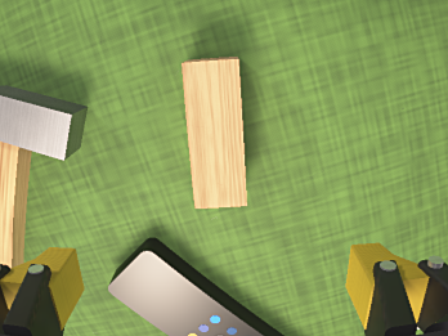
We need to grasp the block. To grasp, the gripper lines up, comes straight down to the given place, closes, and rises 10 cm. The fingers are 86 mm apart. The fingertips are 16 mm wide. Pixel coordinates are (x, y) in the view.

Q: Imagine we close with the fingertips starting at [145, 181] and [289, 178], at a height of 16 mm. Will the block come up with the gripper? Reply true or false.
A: true
